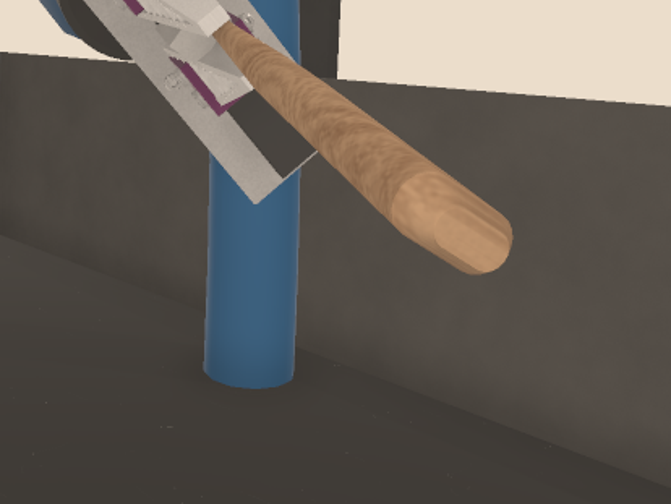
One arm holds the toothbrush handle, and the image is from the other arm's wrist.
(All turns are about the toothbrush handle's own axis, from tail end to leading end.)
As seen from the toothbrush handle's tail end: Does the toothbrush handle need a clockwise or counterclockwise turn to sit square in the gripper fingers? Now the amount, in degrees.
counterclockwise, 17.2°
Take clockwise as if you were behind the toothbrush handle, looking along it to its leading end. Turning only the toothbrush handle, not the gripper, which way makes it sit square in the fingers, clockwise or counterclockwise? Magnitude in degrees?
counterclockwise, 17.2°
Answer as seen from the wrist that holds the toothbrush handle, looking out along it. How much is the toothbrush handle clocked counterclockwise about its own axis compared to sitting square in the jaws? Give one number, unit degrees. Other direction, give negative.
-17.2
